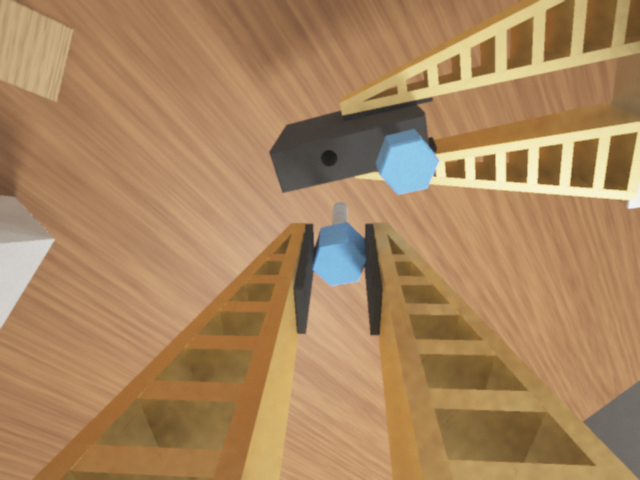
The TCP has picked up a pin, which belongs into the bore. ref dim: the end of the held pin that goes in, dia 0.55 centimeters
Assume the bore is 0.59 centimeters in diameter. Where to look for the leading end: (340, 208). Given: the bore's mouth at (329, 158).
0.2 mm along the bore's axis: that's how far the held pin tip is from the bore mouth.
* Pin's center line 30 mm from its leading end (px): (339, 248)
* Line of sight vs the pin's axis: 24°
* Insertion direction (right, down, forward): [0.06, -0.51, 0.86]
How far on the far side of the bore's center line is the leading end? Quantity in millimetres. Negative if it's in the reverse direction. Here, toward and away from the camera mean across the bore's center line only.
+18.8
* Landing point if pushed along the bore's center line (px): (340, 208)
